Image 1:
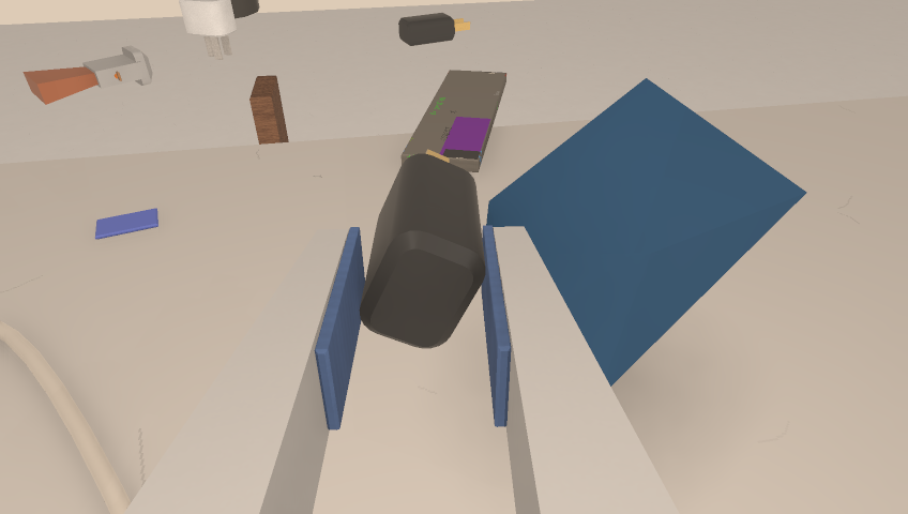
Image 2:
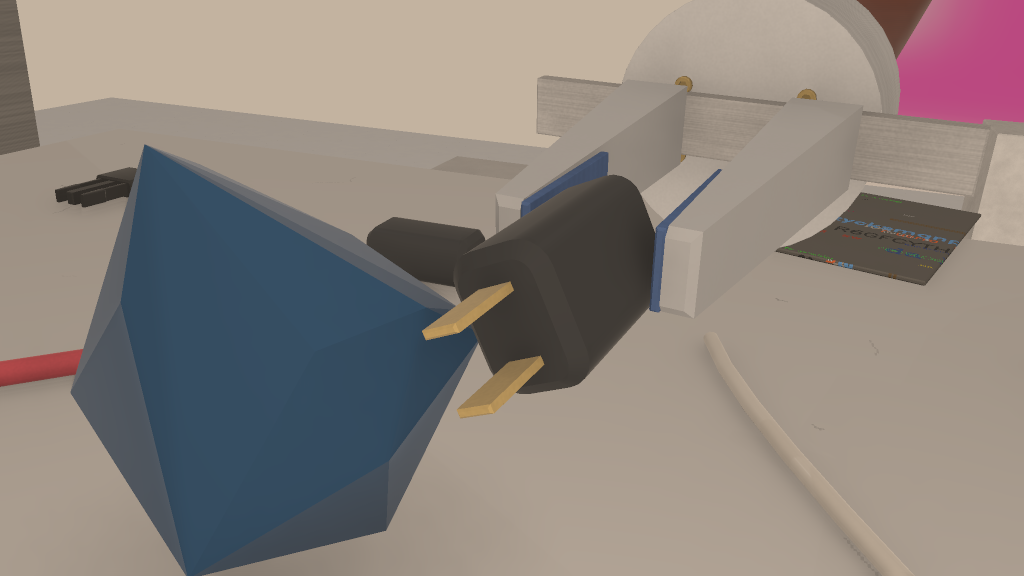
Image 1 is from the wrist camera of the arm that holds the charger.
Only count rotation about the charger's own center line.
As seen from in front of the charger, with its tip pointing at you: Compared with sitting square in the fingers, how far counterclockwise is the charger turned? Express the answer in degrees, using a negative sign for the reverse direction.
26
